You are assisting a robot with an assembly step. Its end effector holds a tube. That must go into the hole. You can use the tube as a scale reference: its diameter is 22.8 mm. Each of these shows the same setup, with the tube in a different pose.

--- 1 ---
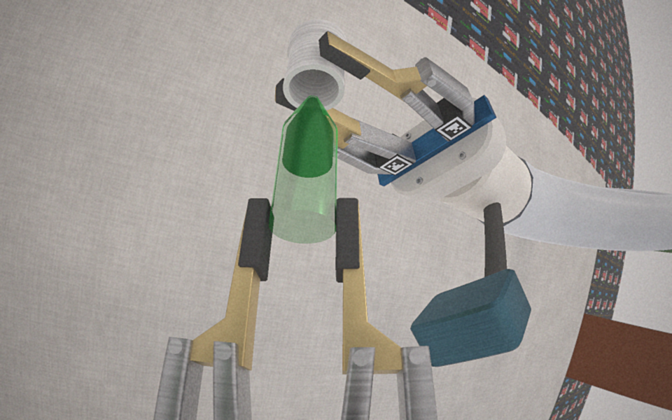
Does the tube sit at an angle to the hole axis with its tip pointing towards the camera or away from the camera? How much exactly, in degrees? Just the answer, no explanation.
0°
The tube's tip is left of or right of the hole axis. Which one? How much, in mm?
0 mm
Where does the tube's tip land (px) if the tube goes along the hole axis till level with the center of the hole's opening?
(313, 89)
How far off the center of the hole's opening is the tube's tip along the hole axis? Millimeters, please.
8 mm

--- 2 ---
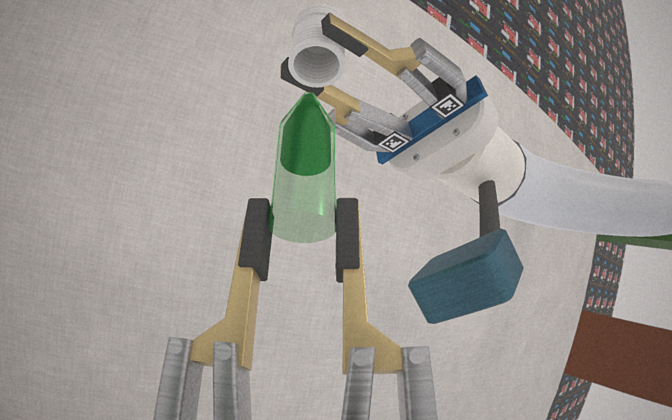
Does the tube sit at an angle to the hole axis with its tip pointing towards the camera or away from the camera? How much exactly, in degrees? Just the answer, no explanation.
Towards, 2°
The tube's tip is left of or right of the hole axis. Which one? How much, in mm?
Left, 2 mm
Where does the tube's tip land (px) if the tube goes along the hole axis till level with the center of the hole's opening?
(312, 62)
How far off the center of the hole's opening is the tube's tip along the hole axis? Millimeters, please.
28 mm

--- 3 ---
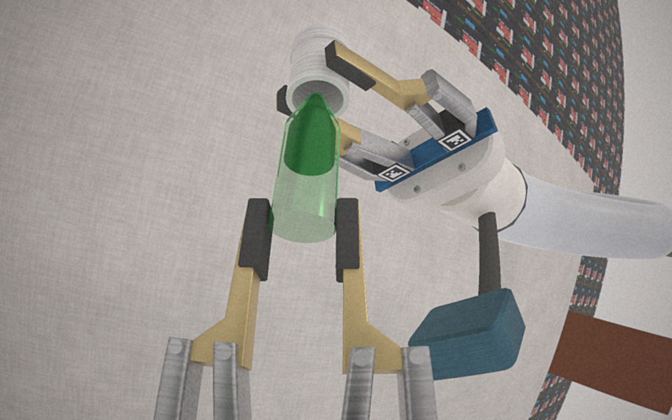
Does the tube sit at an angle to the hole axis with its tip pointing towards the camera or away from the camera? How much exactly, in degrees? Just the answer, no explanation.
0°
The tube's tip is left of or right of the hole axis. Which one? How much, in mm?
Left, 1 mm
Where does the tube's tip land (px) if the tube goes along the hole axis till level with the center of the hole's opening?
(316, 96)
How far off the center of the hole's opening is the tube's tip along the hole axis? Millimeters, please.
0 mm

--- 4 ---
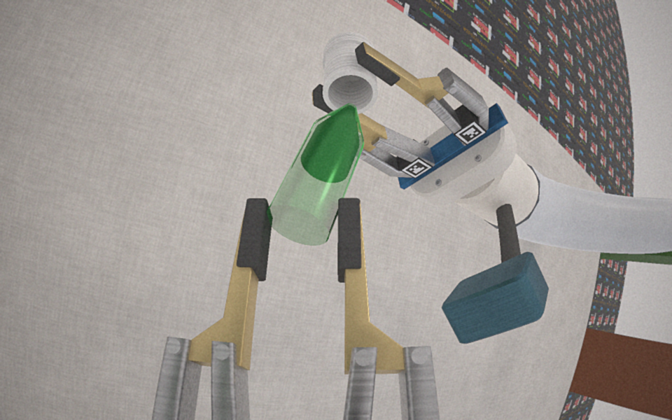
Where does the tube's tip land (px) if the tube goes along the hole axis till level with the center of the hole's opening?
(350, 78)
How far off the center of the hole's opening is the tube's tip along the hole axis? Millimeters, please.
25 mm
